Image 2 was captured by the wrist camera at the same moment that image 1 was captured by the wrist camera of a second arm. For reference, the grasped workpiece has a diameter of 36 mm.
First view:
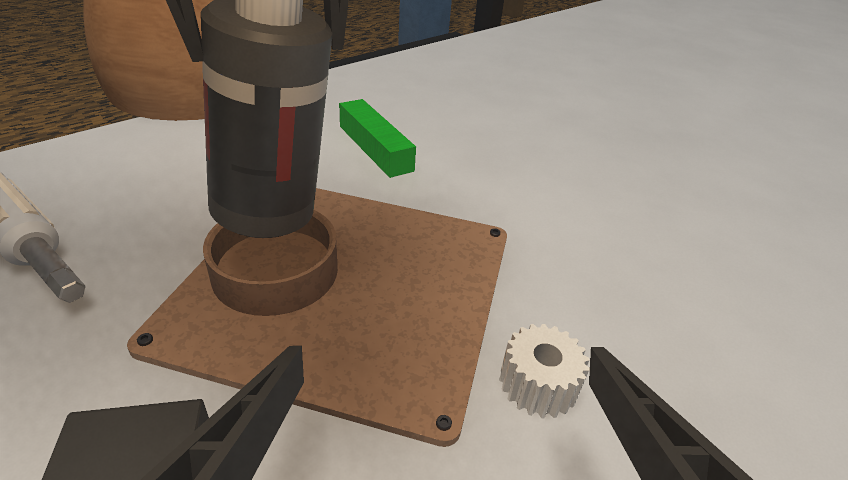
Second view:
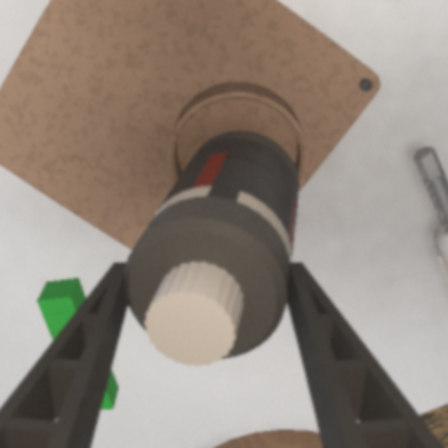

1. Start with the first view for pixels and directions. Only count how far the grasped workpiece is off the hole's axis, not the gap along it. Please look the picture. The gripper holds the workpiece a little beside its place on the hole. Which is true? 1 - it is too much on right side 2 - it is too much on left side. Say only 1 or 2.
2
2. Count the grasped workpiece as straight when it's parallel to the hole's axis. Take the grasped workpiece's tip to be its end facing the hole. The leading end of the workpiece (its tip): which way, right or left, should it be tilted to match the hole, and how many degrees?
Right, 8°
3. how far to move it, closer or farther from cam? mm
closer, 2.8 mm
